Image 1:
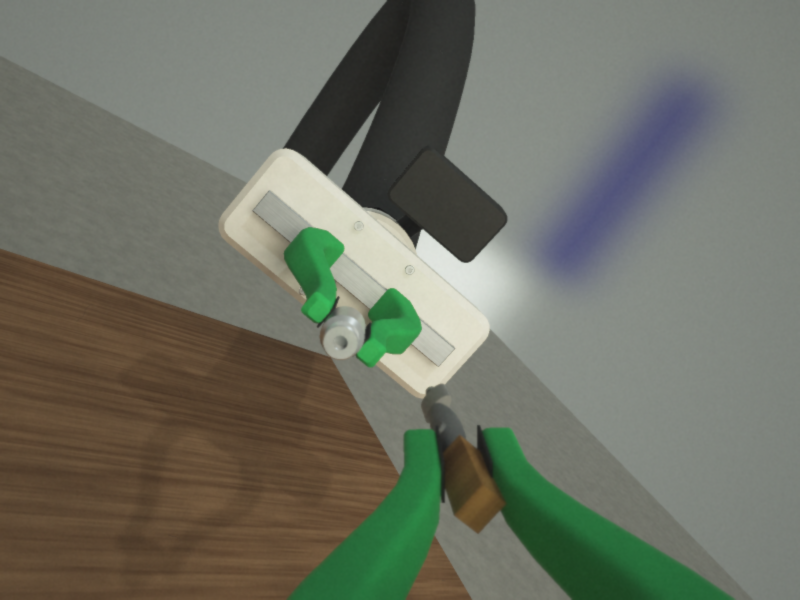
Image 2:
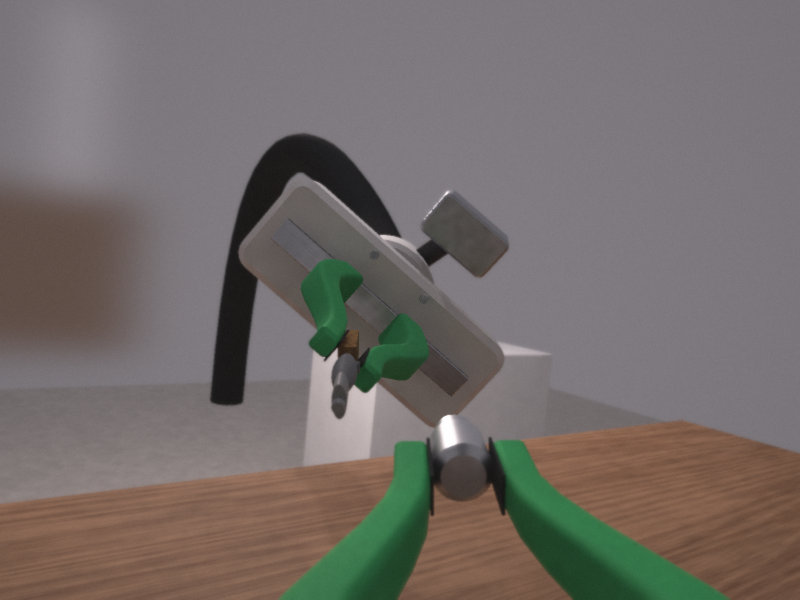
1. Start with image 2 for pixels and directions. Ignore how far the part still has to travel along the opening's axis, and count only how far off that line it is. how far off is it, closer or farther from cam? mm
closer, 5 mm
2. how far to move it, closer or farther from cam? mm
farther, 5 mm
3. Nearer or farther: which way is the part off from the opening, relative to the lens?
Nearer
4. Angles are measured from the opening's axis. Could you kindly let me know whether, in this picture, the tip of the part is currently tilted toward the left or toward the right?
The tip is tilted toward the right.
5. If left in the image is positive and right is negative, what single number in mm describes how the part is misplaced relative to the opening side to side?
+30 mm
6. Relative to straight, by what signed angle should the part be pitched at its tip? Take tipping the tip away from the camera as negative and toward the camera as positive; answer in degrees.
+2°
